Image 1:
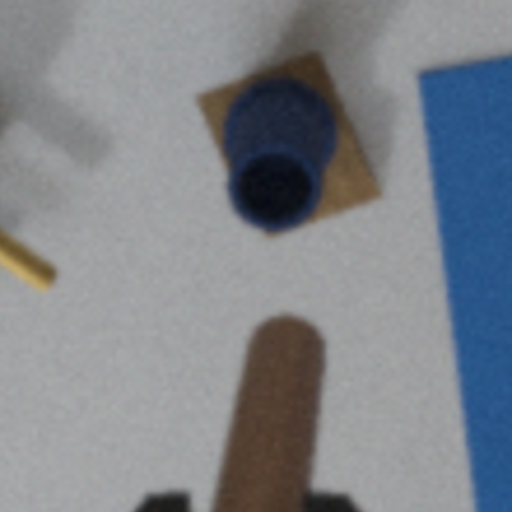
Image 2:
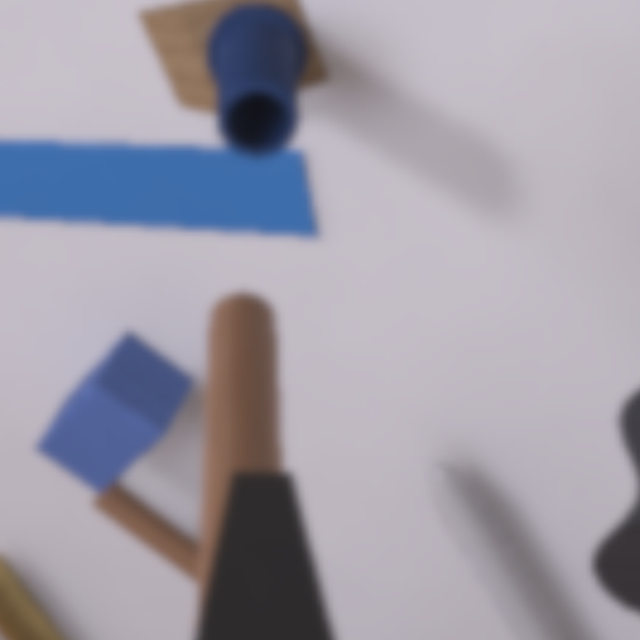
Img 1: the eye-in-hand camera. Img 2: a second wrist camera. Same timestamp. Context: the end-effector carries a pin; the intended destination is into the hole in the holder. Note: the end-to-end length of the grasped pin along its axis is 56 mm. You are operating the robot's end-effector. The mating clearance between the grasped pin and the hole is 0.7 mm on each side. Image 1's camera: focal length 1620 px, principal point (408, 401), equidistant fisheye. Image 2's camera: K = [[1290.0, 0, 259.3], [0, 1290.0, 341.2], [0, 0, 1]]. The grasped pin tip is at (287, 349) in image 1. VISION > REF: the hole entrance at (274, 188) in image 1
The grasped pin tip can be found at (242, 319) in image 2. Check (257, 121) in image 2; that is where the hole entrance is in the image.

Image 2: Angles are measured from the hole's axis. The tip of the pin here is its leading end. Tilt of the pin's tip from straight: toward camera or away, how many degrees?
Away, 3°

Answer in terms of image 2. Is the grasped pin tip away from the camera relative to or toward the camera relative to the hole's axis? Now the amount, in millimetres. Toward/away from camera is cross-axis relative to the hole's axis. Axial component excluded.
3 mm away

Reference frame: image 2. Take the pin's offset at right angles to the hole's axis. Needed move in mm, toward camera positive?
3 mm
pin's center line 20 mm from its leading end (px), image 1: (272, 436)
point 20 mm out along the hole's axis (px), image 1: (269, 240)
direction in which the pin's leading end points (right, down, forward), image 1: [0.00, -0.43, 0.90]
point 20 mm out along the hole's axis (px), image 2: (258, 186)
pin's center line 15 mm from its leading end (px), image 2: (242, 392)
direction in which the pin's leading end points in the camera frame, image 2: [-0.01, -0.55, 0.84]
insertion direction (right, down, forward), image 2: [-0.01, -0.59, 0.81]
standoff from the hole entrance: 48 mm
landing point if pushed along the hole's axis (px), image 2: (244, 138)
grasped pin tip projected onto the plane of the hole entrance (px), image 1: (295, 202)

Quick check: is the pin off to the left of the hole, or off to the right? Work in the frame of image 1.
It's off to the right.

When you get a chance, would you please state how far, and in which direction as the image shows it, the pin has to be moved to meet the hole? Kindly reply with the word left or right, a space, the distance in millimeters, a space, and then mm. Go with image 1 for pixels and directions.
left 3 mm
